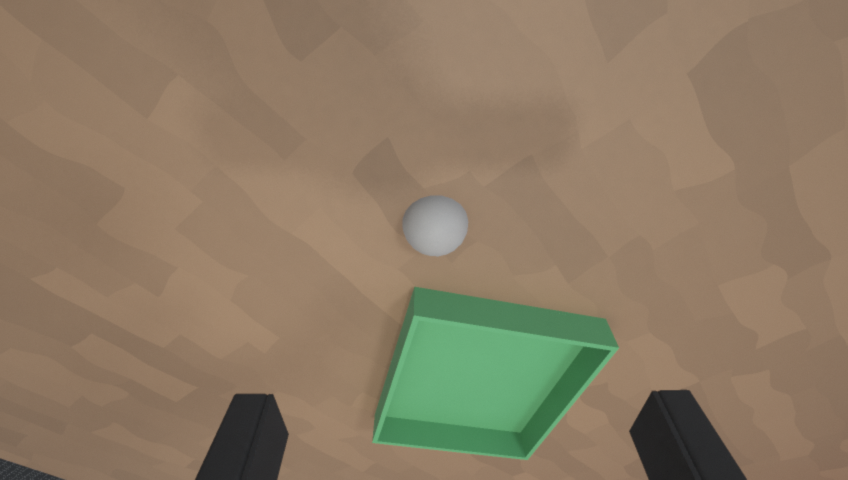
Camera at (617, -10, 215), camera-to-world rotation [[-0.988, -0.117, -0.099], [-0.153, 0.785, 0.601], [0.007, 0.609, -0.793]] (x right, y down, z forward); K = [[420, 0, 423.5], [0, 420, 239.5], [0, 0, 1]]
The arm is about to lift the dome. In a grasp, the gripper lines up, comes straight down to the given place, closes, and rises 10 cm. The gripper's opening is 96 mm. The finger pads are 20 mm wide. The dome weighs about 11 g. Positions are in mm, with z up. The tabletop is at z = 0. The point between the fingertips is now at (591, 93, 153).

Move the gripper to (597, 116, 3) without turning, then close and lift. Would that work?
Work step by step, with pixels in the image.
Open fingertips: (339, 193) and (504, 191)
Their height above the table: 3 mm
Way in: clear.
The fingers overlap it by 11 mm from their tips.
They only catch its edge, so the first finger pushes it aside.
Answer: No.
